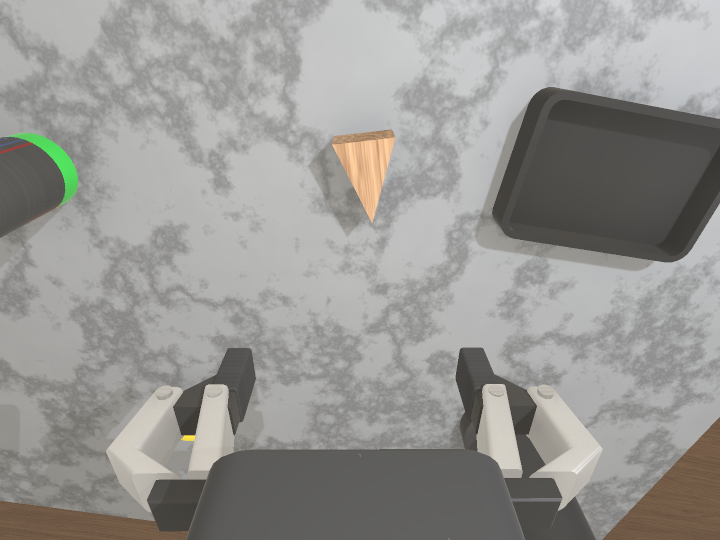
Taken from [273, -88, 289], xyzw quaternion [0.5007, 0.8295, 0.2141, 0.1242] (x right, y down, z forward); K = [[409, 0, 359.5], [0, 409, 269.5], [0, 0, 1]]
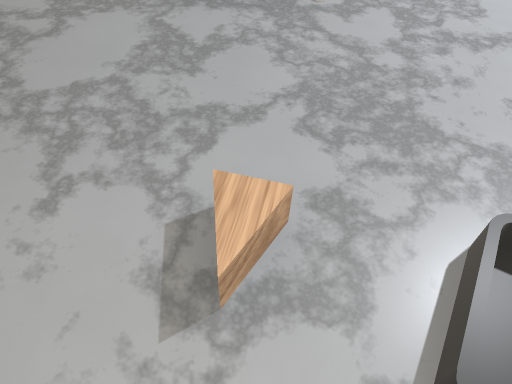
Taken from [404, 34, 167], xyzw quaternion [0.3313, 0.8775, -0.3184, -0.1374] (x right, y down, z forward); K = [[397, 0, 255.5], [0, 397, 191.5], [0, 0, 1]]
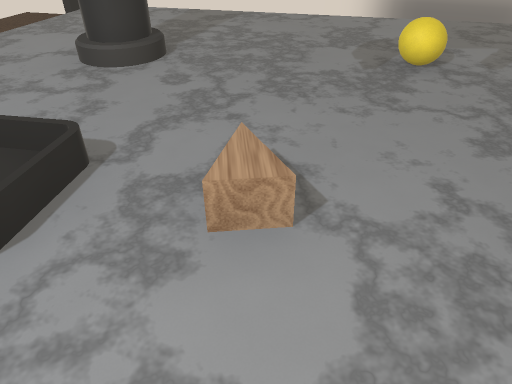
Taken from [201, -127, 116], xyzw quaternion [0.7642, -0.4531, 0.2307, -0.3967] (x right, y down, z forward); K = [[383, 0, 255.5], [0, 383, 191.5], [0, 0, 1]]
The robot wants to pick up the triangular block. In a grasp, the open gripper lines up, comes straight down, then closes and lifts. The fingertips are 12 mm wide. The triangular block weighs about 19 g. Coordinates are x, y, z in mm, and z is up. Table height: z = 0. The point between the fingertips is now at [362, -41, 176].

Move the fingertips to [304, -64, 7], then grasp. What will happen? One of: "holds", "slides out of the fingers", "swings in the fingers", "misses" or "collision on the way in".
misses
